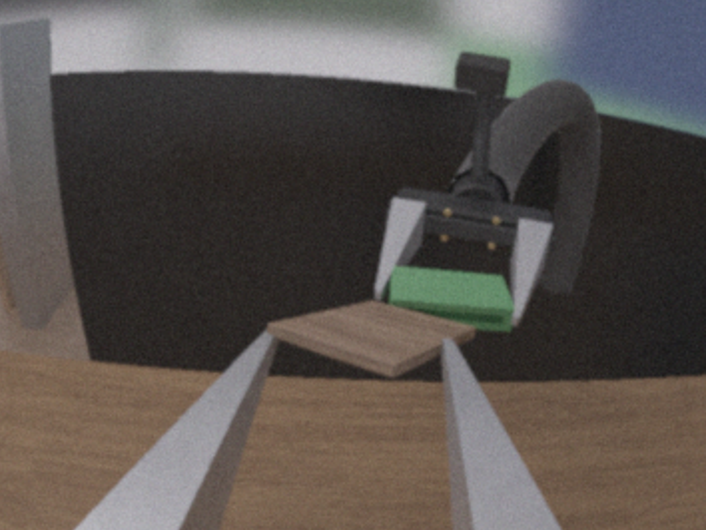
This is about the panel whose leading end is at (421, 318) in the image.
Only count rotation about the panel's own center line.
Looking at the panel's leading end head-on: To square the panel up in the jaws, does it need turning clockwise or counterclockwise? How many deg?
clockwise, 5 degrees
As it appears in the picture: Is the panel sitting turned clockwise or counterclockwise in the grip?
clockwise
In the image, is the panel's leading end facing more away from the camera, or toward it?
away
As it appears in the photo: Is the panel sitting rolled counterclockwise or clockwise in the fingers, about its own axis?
clockwise
